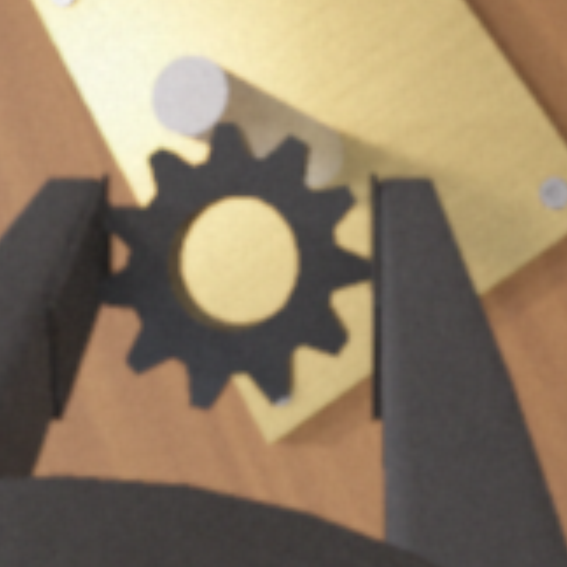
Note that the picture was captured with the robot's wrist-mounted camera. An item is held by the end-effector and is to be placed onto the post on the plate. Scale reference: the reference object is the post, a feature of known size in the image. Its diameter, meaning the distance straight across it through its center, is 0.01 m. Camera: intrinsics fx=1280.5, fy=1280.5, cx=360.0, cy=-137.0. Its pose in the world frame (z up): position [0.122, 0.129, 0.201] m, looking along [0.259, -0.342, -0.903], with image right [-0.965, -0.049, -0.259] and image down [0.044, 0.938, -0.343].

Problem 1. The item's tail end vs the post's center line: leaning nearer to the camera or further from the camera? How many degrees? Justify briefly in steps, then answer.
If it were straight, the item would be seen about 20° from end-on
It's seen about 5° from end-on
Its tail end leans 20 - 5 = 15° nearer to the camera, so its leading end points further from the camera
Final answer: Nearer, 15°
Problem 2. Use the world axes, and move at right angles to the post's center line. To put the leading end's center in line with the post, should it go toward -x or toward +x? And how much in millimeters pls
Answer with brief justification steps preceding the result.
Move toward the bottom of the picture ≈ -15.2 mm, along [0.28, 0.96, 0.00]
Move further from the camera ≈ 17.2 mm, along [0.96, -0.28, 0.00]
x: -15.2 × 0.28 + 17.2 × 0.96 = 12.3 mm
Final answer: +x, 12.3 mm
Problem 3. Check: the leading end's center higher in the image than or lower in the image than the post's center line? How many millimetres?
Lower, 15.2 mm
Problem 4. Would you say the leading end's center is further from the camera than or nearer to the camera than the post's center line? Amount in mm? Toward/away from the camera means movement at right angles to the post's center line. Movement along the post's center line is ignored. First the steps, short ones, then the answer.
Leading end at (242, 259), post at (188, 93)
Gap along the axis ≈ 10.0 mm
Pushed straight on, it lands at (272, 265)
Its miss has a component of 136.3 px nearer to the camera
Scale that way ≈ 7.92 px/mm
Offset = 136.3 / 7.92 = 17.2 mm
Final answer: Nearer, 17.2 mm
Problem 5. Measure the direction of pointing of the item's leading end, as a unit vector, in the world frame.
[0.26, -0.08, -0.96]
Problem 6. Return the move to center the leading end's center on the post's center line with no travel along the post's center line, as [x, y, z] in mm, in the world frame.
[12.3, -19.4, 0.0]
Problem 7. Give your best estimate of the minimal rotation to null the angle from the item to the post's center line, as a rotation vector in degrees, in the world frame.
[4, 15, 0]
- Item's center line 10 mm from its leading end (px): (233, 262)
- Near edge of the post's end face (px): (223, 105)
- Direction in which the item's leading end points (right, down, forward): [0.00, 0.27, 0.96]
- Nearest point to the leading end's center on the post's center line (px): (154, 78)
